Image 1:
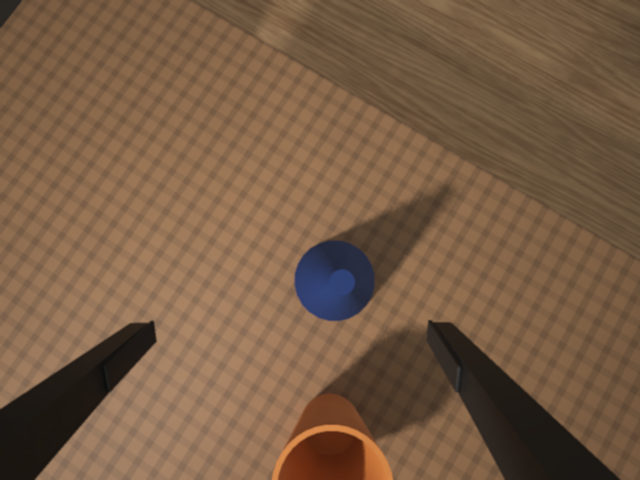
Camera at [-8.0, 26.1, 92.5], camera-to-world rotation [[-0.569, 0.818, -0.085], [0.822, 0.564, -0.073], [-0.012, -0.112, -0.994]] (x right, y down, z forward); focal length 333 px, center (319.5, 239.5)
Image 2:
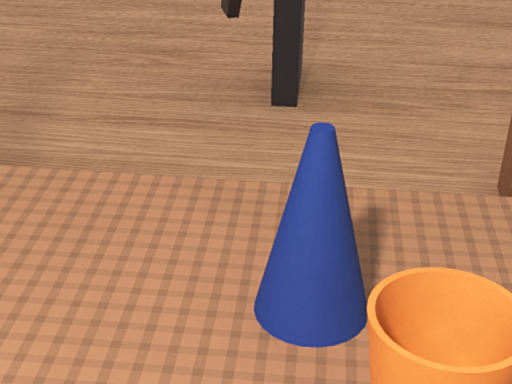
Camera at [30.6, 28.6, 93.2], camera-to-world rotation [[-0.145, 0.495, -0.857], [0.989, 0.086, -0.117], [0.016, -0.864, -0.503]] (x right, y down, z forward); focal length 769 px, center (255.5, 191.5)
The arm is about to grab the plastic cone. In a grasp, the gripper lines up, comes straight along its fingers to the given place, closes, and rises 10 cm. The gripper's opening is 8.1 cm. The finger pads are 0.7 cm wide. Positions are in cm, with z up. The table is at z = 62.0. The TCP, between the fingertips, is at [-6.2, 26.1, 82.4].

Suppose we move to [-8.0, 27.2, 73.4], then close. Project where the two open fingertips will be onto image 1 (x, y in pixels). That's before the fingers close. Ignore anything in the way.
[269, 289] and [412, 289]

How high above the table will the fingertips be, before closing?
11.4 cm

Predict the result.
It's held firmly, and lifts cleanly.
